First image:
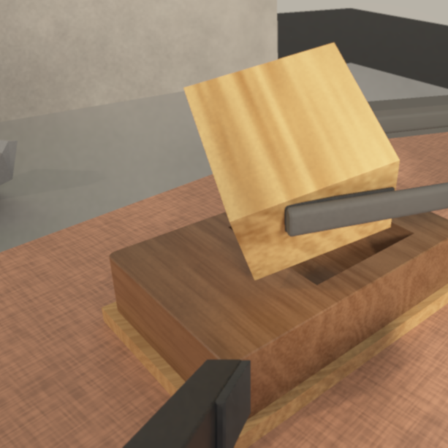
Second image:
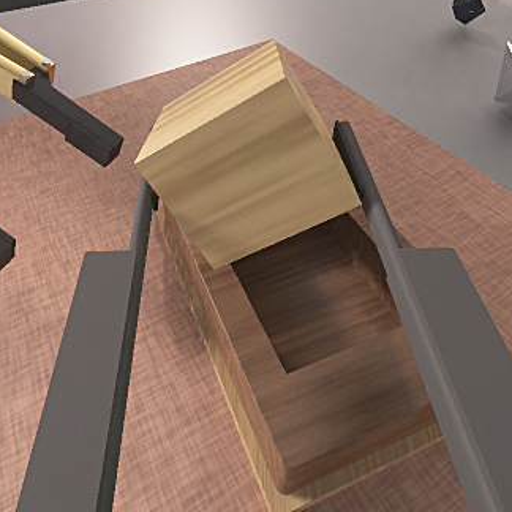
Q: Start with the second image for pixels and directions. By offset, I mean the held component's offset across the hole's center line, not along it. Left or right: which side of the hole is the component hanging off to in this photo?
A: left

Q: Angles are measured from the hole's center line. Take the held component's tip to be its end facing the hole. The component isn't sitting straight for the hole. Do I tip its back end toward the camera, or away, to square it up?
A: Toward

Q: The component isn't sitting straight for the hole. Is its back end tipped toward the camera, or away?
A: Away

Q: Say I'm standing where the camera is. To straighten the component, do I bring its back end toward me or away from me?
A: Toward

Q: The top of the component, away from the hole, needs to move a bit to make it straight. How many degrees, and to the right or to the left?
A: 34° to the right

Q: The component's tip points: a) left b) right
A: b

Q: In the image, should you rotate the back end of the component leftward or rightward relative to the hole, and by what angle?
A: Rightward, 34°

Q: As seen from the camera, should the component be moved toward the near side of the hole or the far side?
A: near

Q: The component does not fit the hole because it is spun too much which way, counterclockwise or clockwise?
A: clockwise

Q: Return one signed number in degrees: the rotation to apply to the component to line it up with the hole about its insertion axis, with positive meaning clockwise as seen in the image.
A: -21
